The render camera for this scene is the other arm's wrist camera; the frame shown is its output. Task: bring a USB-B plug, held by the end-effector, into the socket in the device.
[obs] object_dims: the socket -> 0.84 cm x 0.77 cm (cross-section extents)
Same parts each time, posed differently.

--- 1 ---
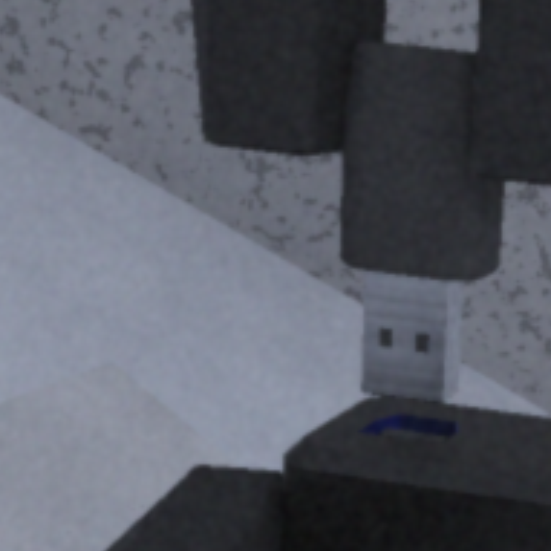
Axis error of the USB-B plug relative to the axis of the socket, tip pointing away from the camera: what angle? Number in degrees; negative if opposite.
0

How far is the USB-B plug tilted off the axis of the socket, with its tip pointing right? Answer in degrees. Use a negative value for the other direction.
0
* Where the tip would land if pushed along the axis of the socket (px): (414, 427)

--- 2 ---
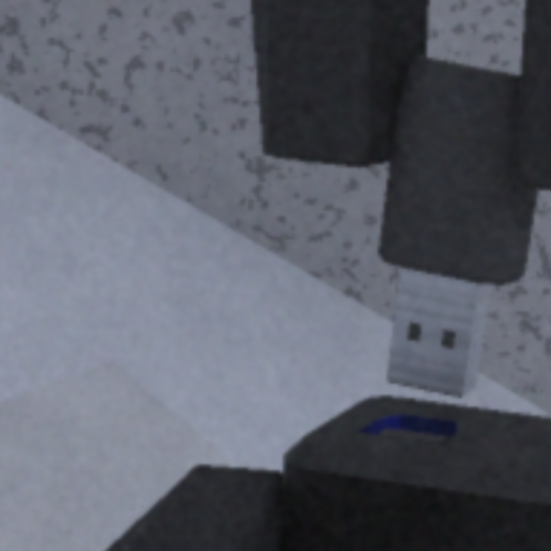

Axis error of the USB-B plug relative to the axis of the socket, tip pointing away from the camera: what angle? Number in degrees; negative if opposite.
-1

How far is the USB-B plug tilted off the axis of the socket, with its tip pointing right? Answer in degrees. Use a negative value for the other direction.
-5
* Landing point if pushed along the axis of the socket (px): (434, 405)

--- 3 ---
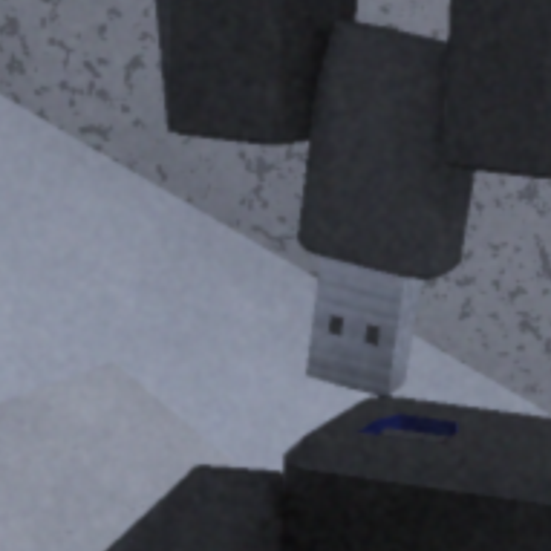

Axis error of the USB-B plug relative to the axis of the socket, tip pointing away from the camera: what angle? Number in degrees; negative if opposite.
4

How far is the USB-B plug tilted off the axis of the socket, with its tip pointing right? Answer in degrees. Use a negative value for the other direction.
-6
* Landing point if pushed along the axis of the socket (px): (360, 427)

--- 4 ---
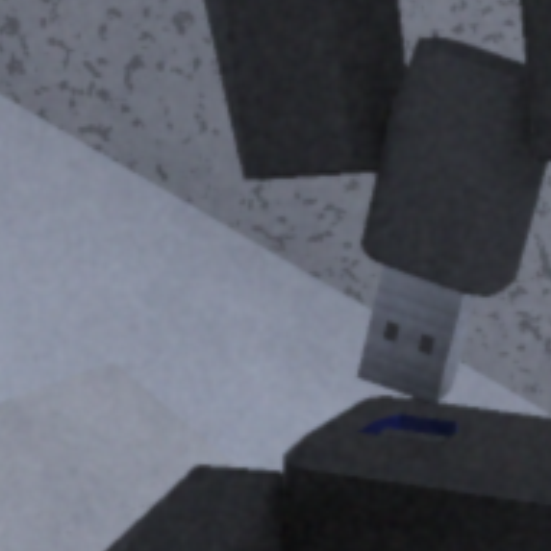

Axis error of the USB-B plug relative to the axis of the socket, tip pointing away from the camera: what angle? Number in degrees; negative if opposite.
8

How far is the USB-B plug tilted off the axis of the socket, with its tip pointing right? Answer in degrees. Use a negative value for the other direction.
-11
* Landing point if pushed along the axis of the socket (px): (408, 423)

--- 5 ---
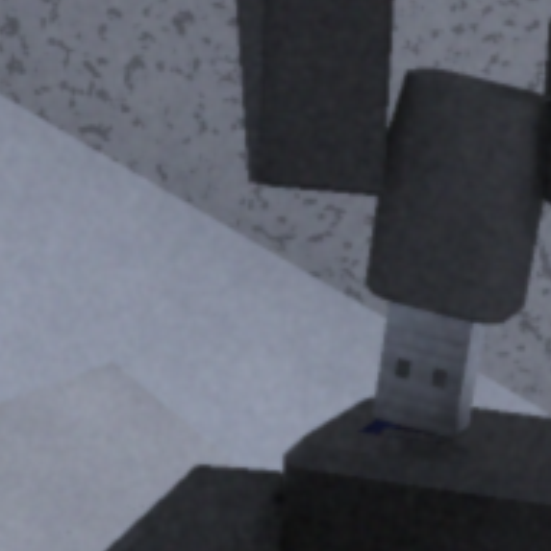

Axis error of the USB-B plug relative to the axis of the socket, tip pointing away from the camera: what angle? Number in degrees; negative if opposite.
5

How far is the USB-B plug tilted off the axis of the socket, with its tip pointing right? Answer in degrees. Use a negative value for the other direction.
-6
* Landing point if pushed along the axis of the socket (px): (425, 433)

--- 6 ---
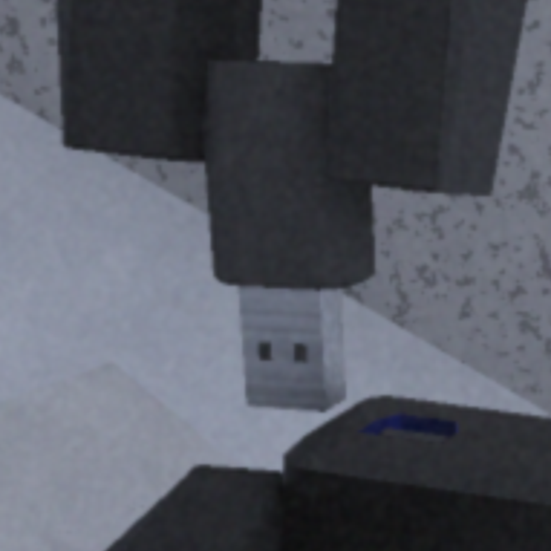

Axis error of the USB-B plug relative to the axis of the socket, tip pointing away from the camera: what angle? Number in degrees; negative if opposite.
-1

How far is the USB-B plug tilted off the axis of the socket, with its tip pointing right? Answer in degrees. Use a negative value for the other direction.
4
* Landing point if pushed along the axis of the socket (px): (303, 412)

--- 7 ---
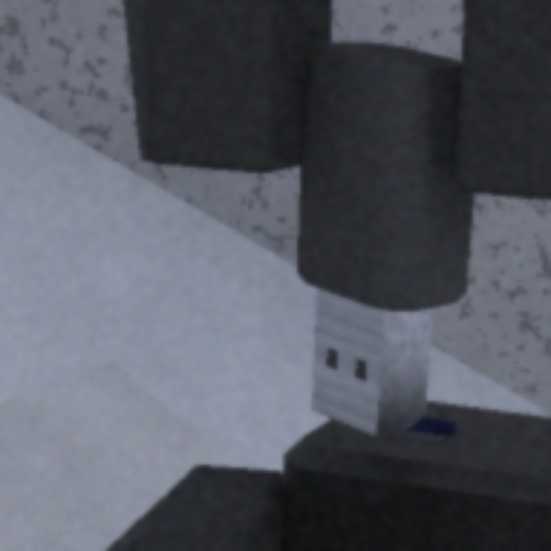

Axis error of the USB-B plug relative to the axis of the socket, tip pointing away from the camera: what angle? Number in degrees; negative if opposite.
5

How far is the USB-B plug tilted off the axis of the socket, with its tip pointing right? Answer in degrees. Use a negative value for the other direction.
-1
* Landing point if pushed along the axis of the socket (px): (372, 452)

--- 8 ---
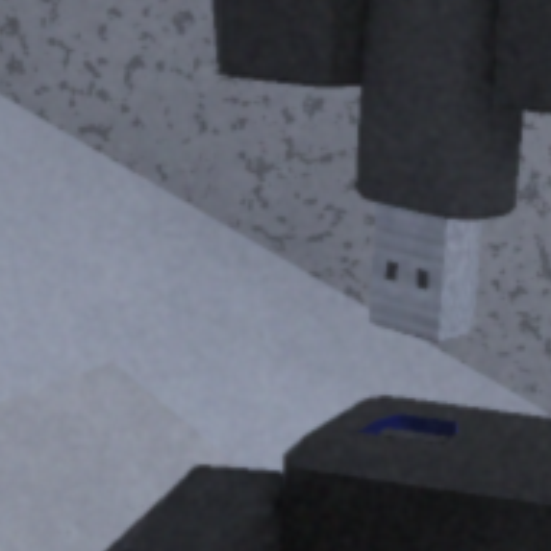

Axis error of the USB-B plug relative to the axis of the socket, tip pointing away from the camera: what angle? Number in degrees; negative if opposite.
3

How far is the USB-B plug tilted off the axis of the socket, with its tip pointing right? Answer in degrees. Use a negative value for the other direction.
-1
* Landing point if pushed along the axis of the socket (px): (422, 424)
